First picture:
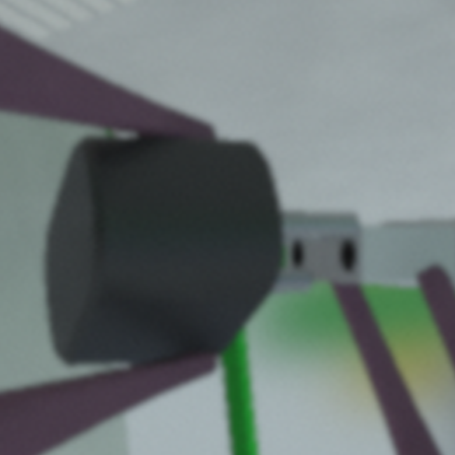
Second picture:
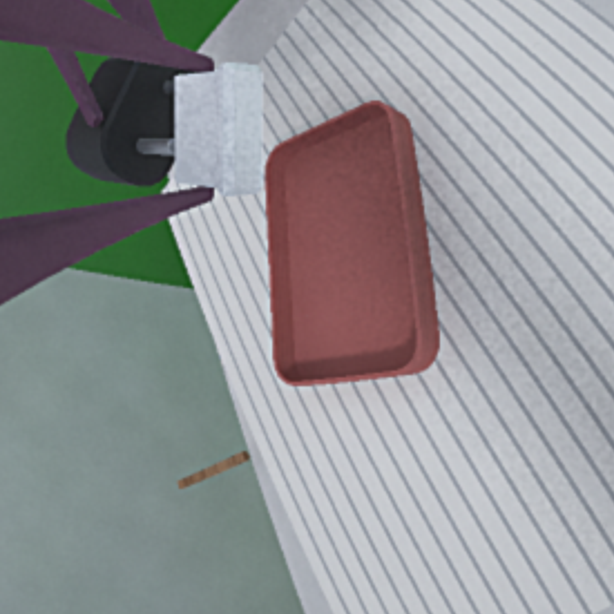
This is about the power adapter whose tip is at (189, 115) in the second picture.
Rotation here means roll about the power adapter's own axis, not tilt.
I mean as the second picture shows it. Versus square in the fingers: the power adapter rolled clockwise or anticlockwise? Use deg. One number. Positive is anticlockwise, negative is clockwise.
-28
